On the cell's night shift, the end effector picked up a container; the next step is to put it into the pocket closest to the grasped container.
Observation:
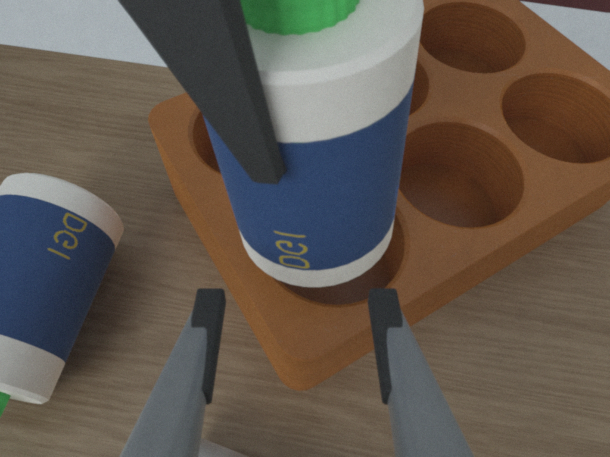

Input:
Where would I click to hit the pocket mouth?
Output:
[333, 235]

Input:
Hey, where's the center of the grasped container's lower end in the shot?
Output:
[316, 223]

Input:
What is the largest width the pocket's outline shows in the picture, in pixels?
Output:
144 px

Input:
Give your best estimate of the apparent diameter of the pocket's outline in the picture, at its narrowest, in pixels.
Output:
125 px

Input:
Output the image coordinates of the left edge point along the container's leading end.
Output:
[248, 218]

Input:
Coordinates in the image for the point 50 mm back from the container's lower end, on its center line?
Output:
[308, 132]

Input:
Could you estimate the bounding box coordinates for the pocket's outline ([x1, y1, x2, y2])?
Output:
[262, 177, 405, 302]

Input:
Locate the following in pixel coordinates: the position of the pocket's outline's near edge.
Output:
[324, 301]

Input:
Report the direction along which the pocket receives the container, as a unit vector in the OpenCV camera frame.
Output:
[-0.02, 0.49, 0.87]

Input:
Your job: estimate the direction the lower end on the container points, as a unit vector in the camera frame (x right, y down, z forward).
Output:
[0.08, 0.58, 0.81]

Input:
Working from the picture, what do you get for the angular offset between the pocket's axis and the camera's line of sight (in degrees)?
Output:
29°

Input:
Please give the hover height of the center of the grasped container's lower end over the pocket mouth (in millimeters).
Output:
15.1 mm

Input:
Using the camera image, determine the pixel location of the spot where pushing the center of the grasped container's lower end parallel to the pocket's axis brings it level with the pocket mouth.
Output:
[314, 240]

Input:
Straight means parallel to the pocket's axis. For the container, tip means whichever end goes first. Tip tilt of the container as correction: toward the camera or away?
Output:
As correction, the tip should be tilted 5° away from the camera.

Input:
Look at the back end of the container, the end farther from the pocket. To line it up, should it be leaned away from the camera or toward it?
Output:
Toward it

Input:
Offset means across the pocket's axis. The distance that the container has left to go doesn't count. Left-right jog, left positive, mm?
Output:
-8.2 mm

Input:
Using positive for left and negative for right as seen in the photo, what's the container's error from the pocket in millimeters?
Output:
+8.2 mm

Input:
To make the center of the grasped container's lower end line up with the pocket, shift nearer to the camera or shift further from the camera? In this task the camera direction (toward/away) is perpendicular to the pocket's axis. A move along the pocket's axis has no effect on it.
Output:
further

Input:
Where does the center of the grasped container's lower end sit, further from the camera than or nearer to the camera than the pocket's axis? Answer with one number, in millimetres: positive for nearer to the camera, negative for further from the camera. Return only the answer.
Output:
+4.2
